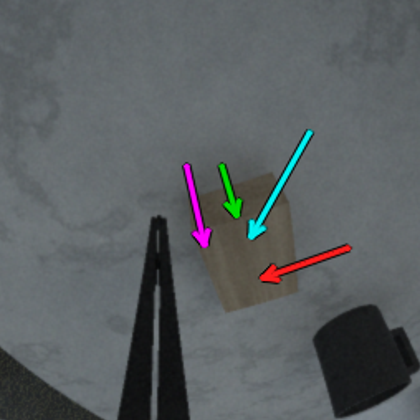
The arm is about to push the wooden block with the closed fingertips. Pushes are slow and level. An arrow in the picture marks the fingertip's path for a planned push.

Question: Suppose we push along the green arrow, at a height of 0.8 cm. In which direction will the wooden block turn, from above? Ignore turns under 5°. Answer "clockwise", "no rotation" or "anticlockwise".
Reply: no rotation

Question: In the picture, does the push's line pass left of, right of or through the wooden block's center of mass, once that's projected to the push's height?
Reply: Through it

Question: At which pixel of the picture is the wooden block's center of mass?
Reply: (248, 250)

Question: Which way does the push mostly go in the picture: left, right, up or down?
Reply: down
